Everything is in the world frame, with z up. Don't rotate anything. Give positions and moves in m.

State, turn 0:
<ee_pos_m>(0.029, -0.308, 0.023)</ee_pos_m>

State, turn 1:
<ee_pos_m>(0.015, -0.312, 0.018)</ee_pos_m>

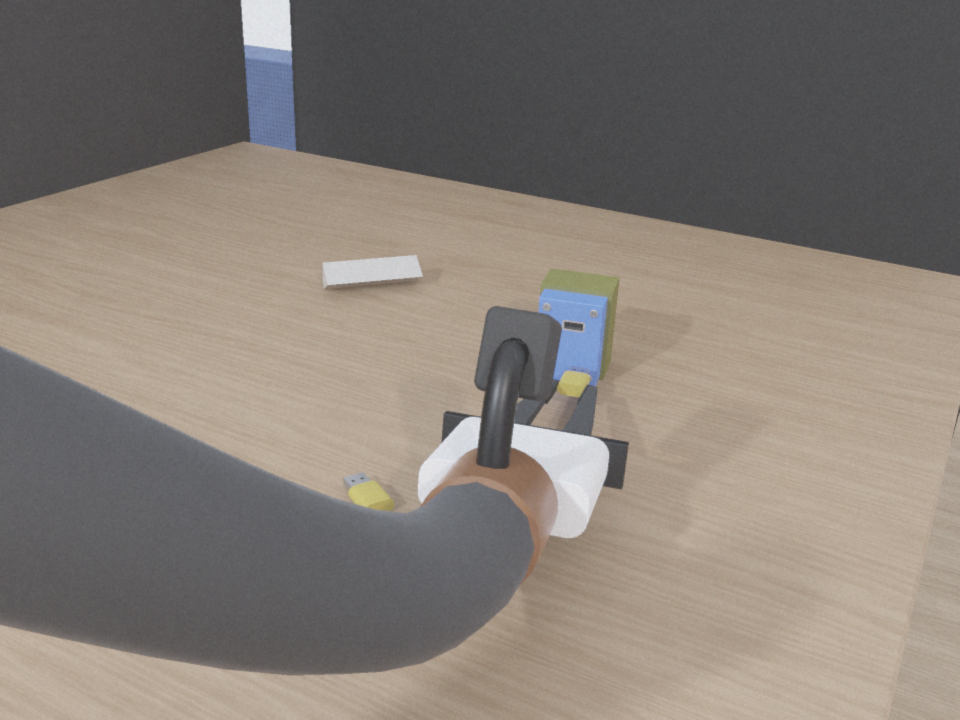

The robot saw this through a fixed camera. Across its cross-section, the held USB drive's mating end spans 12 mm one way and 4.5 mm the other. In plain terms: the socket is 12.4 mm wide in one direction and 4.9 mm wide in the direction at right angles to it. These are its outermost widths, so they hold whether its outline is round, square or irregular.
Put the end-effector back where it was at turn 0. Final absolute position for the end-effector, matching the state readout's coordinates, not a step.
(0.029, -0.308, 0.023)
